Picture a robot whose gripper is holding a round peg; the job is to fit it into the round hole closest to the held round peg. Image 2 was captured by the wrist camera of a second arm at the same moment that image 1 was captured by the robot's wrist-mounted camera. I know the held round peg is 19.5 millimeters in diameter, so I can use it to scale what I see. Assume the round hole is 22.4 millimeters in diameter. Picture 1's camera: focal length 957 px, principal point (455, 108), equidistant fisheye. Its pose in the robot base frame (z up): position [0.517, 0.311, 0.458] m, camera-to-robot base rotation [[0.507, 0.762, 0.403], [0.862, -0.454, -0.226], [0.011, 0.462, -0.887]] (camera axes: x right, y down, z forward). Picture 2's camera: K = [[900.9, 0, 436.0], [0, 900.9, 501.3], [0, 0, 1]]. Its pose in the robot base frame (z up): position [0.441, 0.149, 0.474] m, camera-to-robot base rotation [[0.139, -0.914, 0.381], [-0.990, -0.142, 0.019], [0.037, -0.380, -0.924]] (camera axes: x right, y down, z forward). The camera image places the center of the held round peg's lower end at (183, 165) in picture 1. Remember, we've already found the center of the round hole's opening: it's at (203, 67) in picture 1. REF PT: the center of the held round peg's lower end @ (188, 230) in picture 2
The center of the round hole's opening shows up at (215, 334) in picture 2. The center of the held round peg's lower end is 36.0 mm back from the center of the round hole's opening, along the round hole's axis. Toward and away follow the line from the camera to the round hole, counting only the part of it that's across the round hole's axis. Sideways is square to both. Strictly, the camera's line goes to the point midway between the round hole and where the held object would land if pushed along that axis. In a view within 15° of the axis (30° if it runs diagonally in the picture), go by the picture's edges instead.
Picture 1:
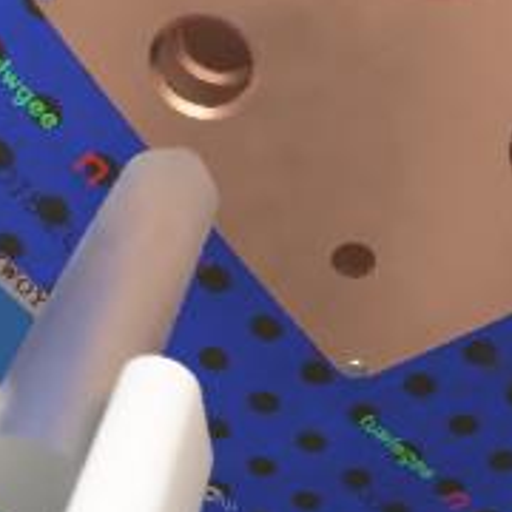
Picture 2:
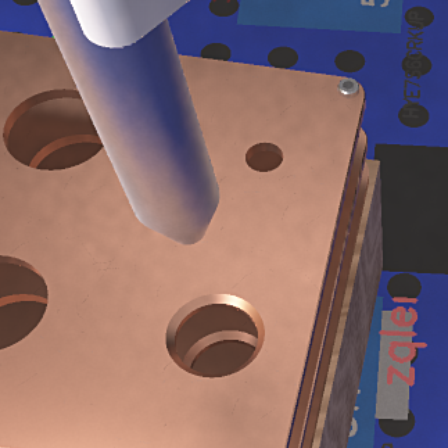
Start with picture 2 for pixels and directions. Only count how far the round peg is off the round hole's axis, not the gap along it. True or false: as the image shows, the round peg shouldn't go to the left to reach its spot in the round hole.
False

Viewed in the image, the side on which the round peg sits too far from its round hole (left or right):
Right

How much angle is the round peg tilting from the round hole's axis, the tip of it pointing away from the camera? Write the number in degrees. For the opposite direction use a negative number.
1

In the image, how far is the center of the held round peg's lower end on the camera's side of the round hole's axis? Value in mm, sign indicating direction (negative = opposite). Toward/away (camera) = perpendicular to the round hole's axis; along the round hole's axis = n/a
-5

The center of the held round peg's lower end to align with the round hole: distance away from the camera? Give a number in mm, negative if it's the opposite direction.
-5
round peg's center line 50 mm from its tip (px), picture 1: (107, 322)
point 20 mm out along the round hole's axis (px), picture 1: (182, 108)
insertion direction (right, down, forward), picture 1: [-0.01, -0.46, 0.89]
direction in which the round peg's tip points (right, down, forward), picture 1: [0.00, -0.43, 0.90]
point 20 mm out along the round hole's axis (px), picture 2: (200, 290)
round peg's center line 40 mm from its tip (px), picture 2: (138, 99)
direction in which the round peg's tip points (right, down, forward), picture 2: [-0.02, 0.35, 0.94]
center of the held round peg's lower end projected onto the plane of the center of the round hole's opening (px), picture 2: (217, 317)
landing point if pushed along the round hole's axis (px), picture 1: (220, 84)
